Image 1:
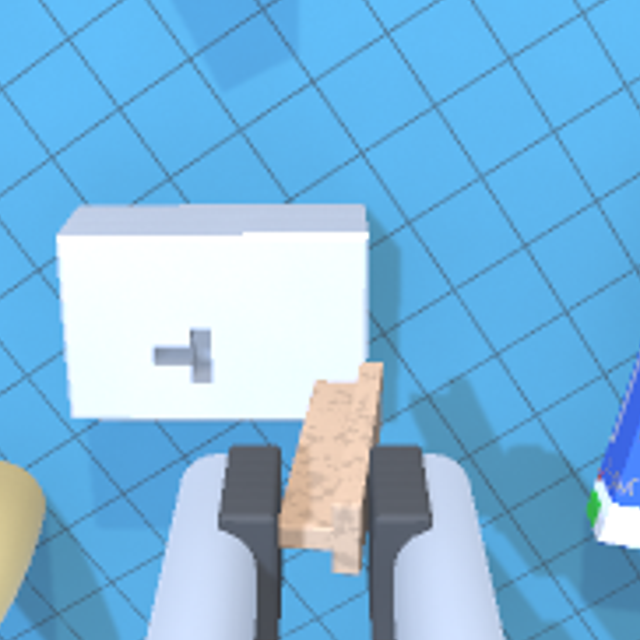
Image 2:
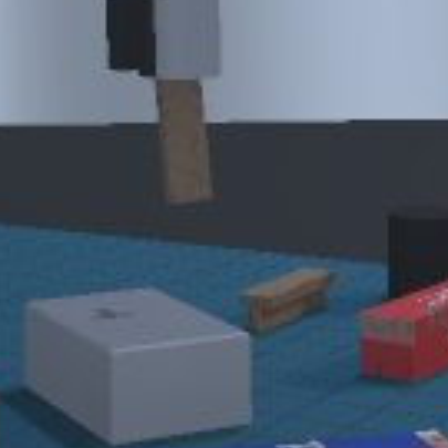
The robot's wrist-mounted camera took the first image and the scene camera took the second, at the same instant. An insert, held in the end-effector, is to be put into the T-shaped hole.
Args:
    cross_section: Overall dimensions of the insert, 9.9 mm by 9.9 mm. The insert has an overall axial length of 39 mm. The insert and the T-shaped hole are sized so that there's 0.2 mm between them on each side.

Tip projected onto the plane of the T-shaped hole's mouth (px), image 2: (184, 336)
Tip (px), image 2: (183, 201)
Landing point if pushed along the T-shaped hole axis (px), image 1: (345, 318)
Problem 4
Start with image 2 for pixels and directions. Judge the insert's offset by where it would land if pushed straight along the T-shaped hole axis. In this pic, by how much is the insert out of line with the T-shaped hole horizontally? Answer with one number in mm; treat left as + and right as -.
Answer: -17.9 mm
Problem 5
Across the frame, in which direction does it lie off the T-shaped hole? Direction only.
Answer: right
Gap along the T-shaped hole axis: 30.2 mm
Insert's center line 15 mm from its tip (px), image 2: (176, 133)
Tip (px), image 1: (348, 390)
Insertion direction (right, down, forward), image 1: [0.00, -0.36, 0.93]
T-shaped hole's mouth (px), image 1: (182, 355)
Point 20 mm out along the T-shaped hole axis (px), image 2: (105, 228)
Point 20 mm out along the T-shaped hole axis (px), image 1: (168, 403)
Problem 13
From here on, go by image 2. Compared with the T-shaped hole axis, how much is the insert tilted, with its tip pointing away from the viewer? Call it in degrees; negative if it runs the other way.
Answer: -5
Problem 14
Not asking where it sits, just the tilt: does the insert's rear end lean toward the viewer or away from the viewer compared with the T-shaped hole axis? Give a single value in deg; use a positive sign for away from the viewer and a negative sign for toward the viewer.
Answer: +5
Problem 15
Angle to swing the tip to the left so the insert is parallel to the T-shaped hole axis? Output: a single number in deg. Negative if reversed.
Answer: +5
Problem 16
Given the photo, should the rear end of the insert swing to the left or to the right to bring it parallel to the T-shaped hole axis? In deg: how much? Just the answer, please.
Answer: 5 degrees right
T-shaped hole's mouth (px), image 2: (106, 313)
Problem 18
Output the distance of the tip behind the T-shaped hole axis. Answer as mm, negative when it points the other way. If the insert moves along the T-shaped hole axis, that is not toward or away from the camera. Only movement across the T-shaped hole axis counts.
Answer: -23.0
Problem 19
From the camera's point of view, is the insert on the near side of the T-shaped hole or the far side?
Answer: The near side.
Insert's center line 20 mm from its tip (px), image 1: (335, 458)
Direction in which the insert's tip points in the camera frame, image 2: [0.10, 0.99, -0.09]
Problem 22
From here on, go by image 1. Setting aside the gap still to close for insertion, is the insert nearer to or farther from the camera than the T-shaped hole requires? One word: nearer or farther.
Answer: nearer
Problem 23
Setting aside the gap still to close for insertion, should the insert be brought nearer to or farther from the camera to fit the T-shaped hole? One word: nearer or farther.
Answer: farther
